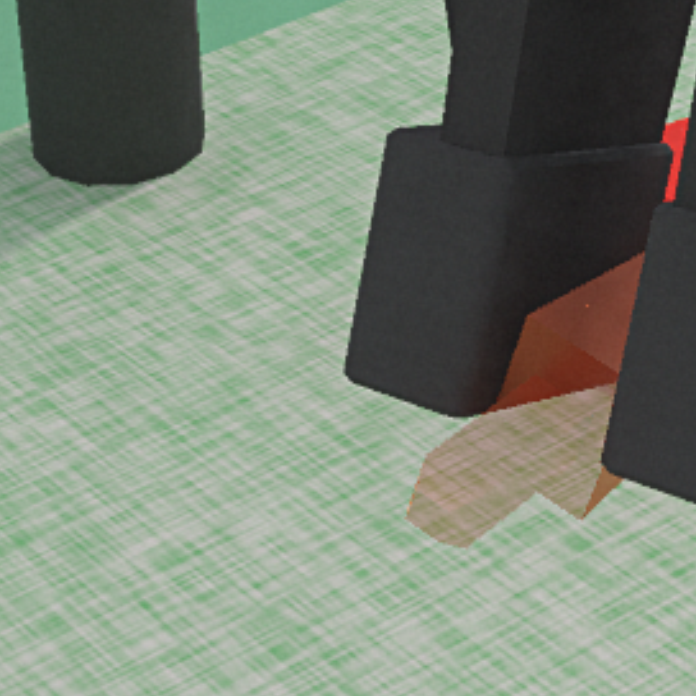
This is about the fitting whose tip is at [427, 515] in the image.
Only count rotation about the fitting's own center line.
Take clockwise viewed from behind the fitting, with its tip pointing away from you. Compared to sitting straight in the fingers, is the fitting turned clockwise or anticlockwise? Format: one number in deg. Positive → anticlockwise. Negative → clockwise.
+17

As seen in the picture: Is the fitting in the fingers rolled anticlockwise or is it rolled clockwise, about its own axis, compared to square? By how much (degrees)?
Clockwise, 17 degrees
